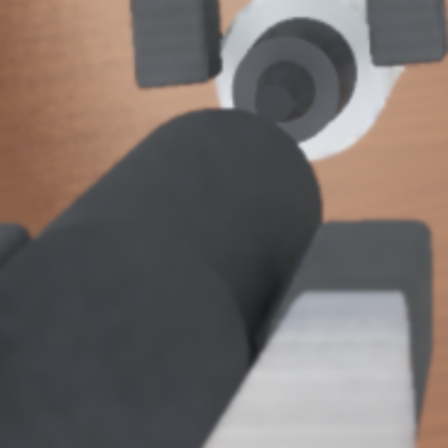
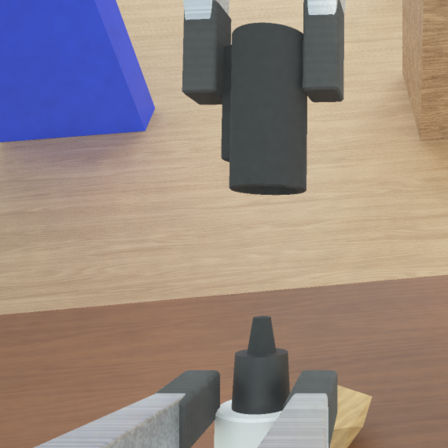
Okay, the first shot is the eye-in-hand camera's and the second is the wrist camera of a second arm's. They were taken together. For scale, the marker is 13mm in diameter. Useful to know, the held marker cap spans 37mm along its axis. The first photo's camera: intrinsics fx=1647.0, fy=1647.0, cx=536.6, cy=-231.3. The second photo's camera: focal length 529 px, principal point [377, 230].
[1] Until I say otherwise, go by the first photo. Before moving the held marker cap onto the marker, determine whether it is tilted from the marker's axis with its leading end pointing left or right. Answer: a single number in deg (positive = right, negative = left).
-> 0

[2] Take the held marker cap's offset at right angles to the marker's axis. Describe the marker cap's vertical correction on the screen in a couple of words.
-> Move it up
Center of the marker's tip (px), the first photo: [273, 104]
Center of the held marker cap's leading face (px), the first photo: [218, 211]
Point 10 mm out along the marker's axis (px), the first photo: [257, 122]
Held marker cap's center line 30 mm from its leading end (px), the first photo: [132, 327]
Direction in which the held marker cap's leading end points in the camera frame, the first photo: [0.00, 0.01, 1.00]
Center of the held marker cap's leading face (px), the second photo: [268, 190]
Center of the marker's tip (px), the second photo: [262, 317]
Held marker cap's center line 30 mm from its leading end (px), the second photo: [270, 66]
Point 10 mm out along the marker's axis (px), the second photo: [262, 272]
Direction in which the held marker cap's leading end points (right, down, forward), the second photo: [0.00, 1.00, -0.06]
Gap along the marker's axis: 29 mm
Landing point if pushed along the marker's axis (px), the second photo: [267, 315]
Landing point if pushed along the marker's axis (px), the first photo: [273, 142]
